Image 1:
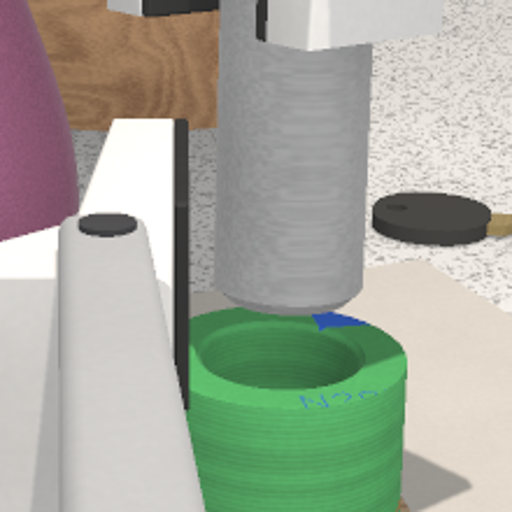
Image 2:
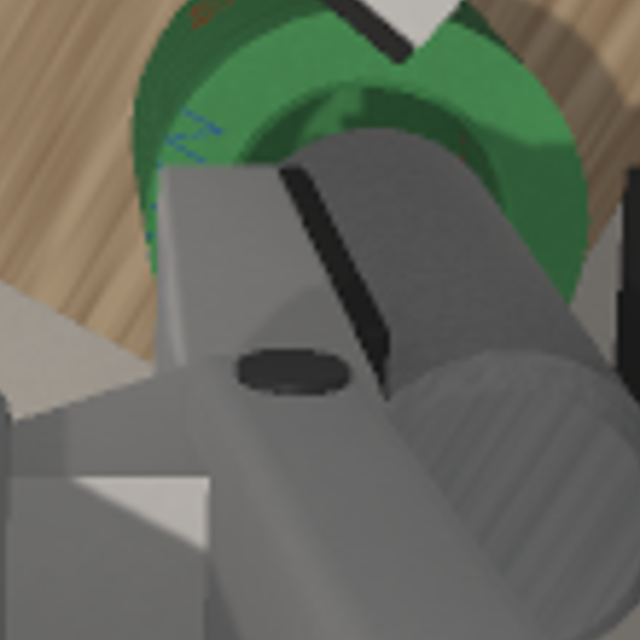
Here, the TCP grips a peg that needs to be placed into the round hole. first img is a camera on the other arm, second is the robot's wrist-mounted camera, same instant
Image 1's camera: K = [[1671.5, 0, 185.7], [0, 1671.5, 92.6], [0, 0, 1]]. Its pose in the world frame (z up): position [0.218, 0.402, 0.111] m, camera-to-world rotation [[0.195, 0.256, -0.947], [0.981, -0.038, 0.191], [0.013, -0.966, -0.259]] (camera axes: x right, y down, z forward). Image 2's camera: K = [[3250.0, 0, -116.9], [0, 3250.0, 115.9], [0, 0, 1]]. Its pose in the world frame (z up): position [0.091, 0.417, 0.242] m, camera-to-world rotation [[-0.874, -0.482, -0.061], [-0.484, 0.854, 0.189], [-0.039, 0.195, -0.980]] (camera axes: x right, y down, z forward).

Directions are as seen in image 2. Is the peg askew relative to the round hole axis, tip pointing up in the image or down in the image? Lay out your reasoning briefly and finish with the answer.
Tip at [365, 250]
30 mm back along its center line: [447, 404]
If it were straight, that would be at [424, 380]
The difference has a component of 24.0 px down in the image
At about 17.71 px/mm, that's 24.0 / 17.71 = 1.4 mm
Its back end leans asin(1.4 / 30) = 3° that way, so its tip points up in the image
Final answer: Up
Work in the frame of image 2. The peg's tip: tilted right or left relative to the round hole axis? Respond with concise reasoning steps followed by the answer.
Tip at [365, 250]
30 mm back along its center line: [447, 404]
If it were straight, that would be at [424, 380]
The difference has a component of 24.1 px right
At about 18.46 px/mm, that's 24.1 / 18.46 = 1.3 mm
Its back end leans asin(1.3 / 30) = 2° that way, so its tip points left
Final answer: Left
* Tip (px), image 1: [287, 295]
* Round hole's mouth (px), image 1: [280, 353]
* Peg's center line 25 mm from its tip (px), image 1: [294, 78]
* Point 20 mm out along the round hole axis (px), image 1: [285, 187]
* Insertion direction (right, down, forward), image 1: [-0.01, 0.97, 0.26]
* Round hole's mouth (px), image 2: [367, 224]
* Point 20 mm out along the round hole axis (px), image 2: [403, 300]
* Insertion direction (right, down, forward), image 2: [0.04, -0.19, 0.98]
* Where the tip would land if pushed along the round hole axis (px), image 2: [353, 224]
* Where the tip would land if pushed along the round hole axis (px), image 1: [285, 356]
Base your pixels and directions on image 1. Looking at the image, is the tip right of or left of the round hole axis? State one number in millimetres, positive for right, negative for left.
+0.6
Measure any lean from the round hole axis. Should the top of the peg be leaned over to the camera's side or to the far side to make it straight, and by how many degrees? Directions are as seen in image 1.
To the camera's side, 4 degrees.
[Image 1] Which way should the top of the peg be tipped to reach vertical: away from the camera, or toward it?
toward
